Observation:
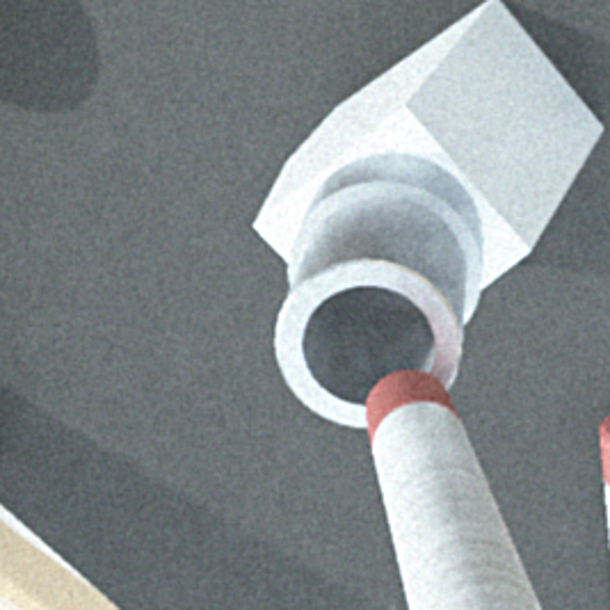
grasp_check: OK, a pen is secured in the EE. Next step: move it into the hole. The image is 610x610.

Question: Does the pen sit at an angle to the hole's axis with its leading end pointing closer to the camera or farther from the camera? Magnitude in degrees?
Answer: 8° farther

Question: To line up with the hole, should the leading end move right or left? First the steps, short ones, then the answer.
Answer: Leading end at (408, 408), hole at (369, 346)
Gap along the axis ≈ 3.3 mm
Pushed straight in, it lands at (409, 396)
Its miss has a component of 49.3 px right
Scale that way ≈ 8.61 px/mm
Offset = 49.3 / 8.61 = 5.7 mm
Final answer: left

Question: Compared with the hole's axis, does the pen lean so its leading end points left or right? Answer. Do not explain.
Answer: left

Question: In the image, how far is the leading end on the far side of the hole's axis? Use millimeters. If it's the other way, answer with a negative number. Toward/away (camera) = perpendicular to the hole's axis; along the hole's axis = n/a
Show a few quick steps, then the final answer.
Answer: Leading end at (408, 408), hole at (369, 346)
Gap along the axis ≈ 3.3 mm
Pushed straight in, it lands at (409, 396)
Its miss has a component of 42.2 px farther from the camera
Scale that way ≈ 7.75 px/mm
Offset = 42.2 / 7.75 = 5.4 mm
Final answer: 5.4
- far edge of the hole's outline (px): (358, 405)
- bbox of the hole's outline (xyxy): [302, 285, 435, 406]
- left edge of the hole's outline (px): (302, 335)
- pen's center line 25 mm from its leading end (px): (432, 482)
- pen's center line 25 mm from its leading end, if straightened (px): (392, 511)
